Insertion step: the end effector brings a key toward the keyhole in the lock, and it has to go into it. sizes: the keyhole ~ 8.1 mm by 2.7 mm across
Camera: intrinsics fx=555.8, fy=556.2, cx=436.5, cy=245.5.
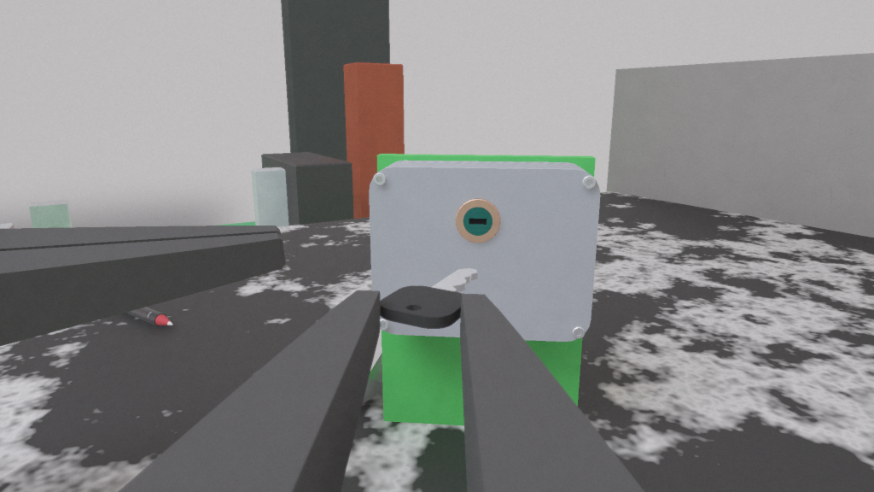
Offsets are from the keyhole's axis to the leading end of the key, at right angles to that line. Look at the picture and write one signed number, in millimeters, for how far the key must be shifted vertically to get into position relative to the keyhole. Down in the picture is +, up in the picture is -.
-0.9 mm
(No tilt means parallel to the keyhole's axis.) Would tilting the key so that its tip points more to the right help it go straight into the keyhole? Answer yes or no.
no
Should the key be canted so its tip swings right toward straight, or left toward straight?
Left
